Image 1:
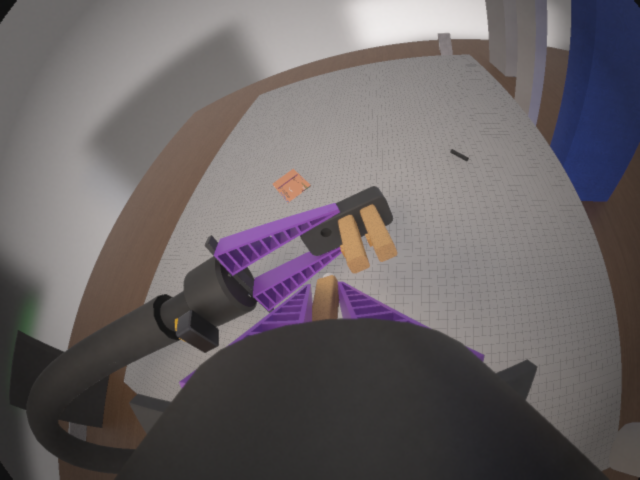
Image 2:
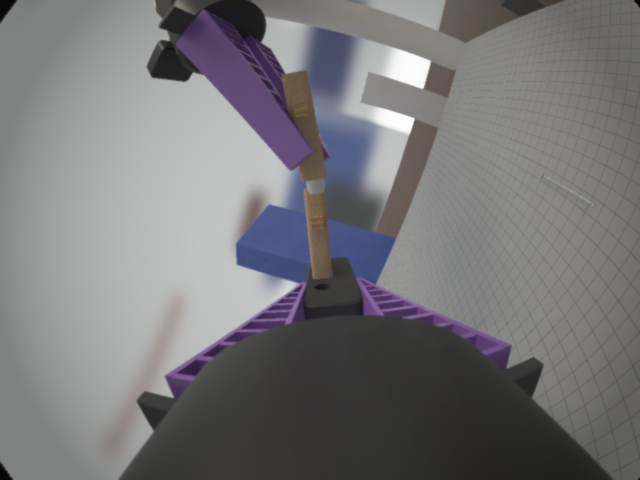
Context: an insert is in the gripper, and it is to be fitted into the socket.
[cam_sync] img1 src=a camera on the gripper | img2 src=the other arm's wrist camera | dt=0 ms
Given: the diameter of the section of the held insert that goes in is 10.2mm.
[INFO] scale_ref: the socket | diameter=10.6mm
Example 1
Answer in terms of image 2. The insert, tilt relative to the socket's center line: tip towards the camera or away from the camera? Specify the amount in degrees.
7.9 degrees away

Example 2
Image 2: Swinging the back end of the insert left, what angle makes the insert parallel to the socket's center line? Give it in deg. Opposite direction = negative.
-5.4

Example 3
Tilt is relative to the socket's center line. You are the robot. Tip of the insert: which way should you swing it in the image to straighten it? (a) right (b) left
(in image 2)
b

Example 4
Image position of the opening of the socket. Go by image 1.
[325, 232]

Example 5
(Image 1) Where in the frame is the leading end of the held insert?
[329, 276]

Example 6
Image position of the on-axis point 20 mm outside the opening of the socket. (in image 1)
[327, 244]

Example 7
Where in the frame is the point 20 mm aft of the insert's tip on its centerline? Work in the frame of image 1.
[327, 294]

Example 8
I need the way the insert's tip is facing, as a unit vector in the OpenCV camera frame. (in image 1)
[0.10, -0.55, 0.83]

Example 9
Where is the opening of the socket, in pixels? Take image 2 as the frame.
[322, 286]

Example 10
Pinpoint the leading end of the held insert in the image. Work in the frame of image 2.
[317, 192]

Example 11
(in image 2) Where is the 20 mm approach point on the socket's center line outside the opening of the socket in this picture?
[319, 256]

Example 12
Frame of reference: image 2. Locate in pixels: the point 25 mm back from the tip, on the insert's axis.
[309, 149]

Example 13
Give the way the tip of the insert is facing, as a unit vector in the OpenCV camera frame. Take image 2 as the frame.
[0.18, 0.92, 0.35]

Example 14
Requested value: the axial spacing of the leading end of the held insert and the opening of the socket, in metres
0.058

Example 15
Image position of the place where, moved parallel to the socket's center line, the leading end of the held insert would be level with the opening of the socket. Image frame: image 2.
[326, 287]

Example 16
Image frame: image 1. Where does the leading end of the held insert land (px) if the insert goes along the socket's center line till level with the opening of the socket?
[325, 235]
